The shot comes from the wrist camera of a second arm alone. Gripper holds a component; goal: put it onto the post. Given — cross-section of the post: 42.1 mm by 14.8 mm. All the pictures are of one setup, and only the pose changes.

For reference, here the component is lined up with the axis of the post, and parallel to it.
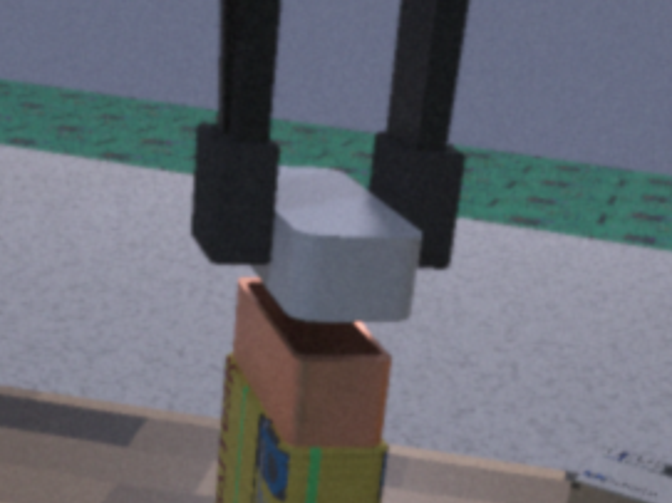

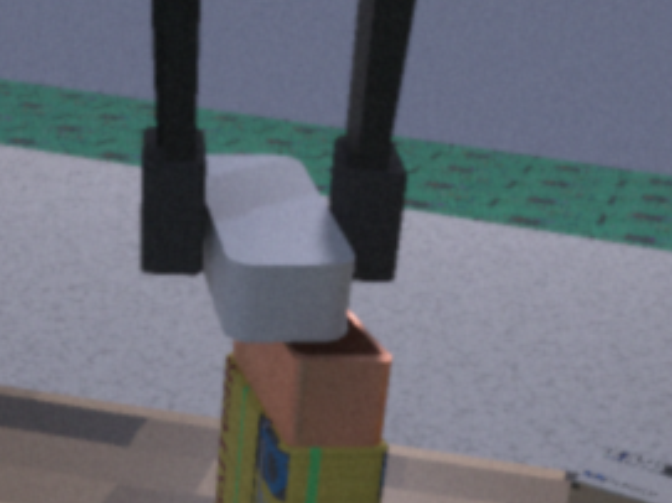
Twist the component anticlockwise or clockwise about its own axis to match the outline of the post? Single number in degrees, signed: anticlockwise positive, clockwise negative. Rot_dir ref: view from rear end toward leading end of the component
2
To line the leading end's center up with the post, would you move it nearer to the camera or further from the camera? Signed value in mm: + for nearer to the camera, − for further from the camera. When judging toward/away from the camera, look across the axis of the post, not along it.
4.5
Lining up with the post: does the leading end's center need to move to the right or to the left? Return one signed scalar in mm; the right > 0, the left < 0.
7.9
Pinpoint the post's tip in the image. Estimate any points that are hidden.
(309, 315)
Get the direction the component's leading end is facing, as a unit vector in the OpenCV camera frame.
[-0.07, 0.84, 0.54]
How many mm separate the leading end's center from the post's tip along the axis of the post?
4.1 mm

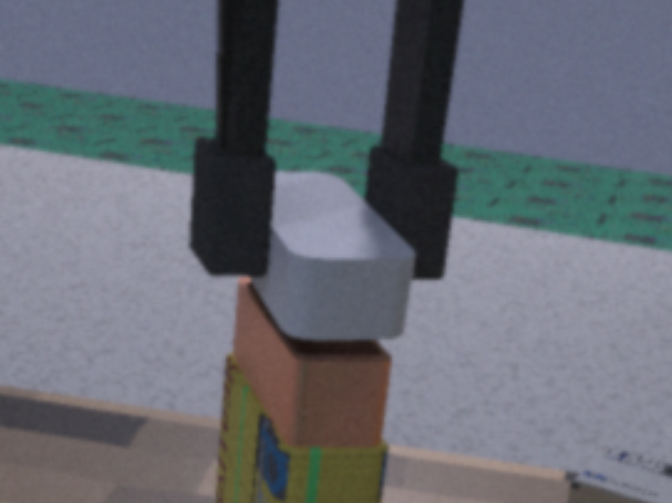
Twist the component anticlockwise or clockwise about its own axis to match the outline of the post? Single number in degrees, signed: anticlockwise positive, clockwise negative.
0
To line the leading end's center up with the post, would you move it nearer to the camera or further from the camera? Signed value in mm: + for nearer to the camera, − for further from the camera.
3.2
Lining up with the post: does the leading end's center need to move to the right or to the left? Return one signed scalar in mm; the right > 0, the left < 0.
0.4
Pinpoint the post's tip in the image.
(309, 315)
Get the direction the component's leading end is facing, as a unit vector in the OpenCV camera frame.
[-0.09, 0.88, 0.46]
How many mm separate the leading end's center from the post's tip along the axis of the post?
3.9 mm

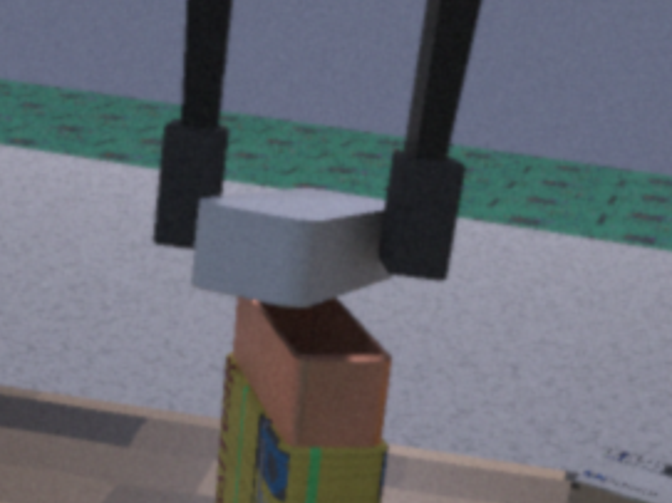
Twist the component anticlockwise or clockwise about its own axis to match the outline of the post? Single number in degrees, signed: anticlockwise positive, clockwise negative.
37
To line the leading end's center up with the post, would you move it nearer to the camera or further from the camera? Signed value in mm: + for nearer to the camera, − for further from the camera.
1.8
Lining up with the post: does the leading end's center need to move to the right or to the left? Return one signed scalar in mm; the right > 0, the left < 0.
2.1
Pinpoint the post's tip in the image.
(309, 315)
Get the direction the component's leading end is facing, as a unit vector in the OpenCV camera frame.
[-0.13, 0.94, 0.31]
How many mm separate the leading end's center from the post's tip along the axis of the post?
4.9 mm

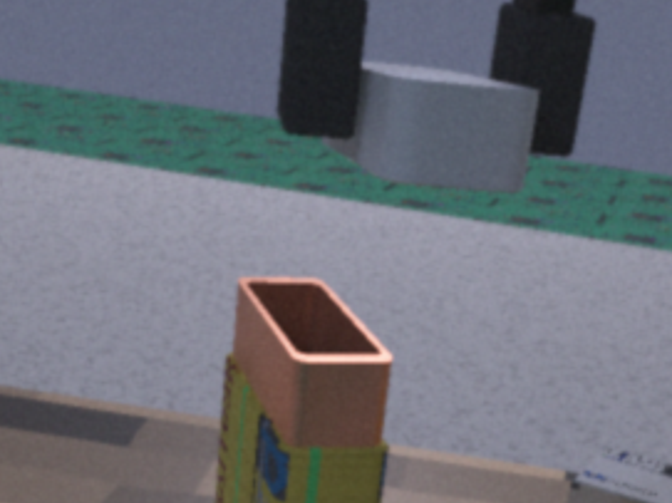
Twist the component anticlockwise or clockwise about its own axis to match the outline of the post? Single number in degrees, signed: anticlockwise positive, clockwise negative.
5
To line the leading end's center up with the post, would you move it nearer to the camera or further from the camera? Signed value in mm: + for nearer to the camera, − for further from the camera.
-13.9
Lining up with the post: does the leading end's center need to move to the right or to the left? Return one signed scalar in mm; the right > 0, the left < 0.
-12.5
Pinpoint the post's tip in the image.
(309, 315)
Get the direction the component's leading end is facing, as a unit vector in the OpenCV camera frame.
[-0.10, 0.93, 0.35]
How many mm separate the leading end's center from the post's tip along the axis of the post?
27.2 mm

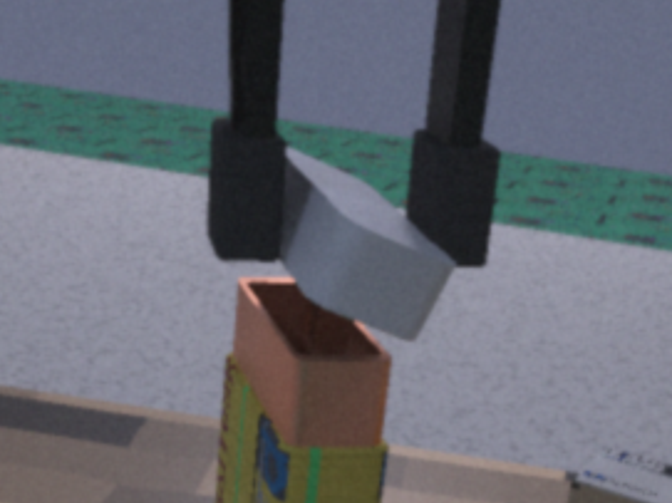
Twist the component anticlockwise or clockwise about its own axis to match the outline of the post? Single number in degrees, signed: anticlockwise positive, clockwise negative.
-1
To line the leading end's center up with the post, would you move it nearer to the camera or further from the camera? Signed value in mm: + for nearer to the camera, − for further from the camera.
-2.3
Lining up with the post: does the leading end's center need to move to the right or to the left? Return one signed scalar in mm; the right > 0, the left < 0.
-1.5
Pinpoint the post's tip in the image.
(309, 315)
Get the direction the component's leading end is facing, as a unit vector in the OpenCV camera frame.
[-0.43, 0.84, 0.34]
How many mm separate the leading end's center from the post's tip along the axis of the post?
7.8 mm

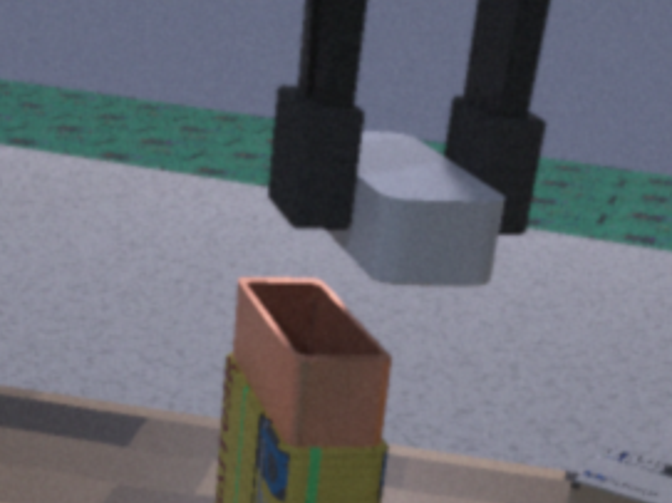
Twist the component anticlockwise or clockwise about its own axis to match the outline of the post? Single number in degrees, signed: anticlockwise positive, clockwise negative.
0
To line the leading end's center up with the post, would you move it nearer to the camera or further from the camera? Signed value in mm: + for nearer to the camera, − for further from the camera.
4.7
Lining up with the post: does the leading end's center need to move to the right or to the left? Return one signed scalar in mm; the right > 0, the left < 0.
-11.0
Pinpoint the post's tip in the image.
(309, 315)
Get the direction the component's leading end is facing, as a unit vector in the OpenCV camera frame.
[-0.09, 0.89, 0.44]
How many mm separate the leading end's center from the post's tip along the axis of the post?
12.0 mm
